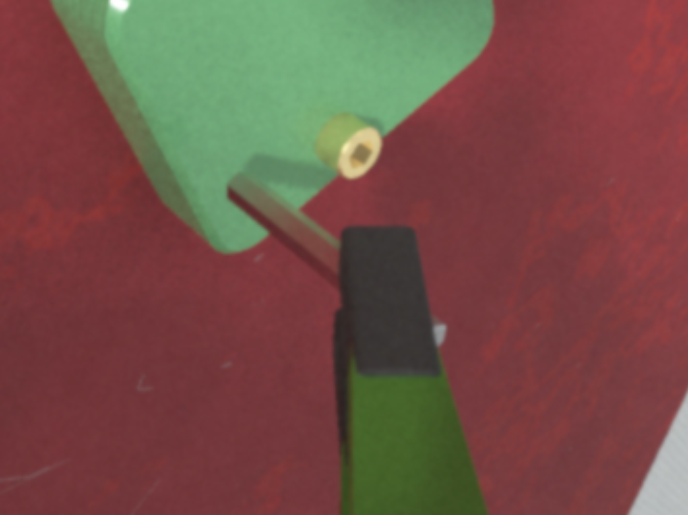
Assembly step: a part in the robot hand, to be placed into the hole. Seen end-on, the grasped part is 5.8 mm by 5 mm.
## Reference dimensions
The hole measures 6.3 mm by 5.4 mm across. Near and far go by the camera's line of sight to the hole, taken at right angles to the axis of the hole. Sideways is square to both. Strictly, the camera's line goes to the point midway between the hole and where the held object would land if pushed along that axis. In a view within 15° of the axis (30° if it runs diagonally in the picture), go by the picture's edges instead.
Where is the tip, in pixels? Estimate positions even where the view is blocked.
(237, 184)
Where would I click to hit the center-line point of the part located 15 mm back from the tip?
(297, 232)
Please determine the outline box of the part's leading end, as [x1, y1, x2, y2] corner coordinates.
[225, 170, 249, 197]
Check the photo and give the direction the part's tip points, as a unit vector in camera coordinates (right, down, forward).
[-0.63, -0.51, 0.58]
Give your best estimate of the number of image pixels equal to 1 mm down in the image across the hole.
5.4
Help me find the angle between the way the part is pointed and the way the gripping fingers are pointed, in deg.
40
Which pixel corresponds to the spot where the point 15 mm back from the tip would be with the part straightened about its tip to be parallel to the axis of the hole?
(295, 231)
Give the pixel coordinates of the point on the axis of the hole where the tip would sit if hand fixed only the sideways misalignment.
(369, 160)
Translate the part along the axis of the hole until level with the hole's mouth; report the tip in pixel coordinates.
(229, 177)
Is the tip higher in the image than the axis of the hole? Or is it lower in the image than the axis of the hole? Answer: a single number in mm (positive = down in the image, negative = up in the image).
17
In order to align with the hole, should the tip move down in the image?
no
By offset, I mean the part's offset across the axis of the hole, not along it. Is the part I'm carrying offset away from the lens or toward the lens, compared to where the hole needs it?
It's offset toward the lens.
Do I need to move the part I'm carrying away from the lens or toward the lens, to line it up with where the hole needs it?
I need to move it away from the lens.
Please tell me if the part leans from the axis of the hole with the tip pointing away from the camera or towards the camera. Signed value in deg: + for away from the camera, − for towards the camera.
-2
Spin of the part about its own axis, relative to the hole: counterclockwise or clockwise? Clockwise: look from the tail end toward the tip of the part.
clockwise
